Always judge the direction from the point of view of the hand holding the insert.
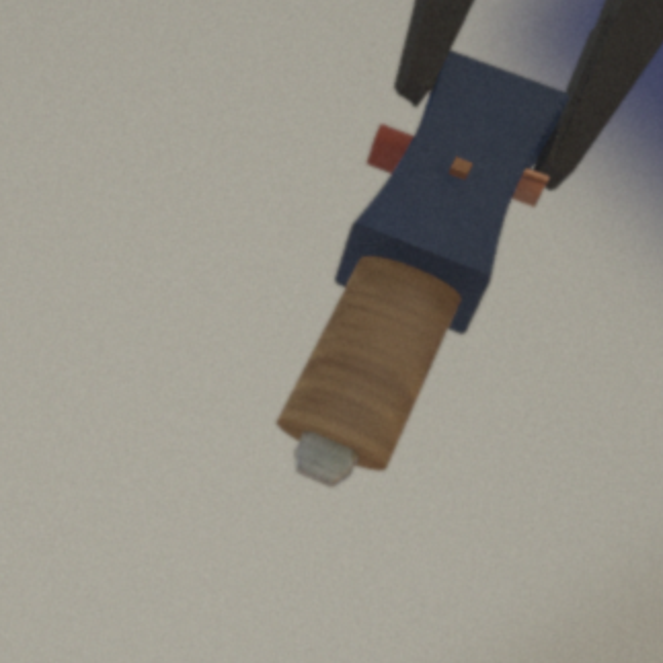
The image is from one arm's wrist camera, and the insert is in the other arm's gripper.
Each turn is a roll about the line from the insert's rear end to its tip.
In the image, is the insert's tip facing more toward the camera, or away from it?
Toward
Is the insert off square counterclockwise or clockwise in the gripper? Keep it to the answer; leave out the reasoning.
Clockwise
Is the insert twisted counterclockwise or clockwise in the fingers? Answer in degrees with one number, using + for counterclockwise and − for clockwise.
-15
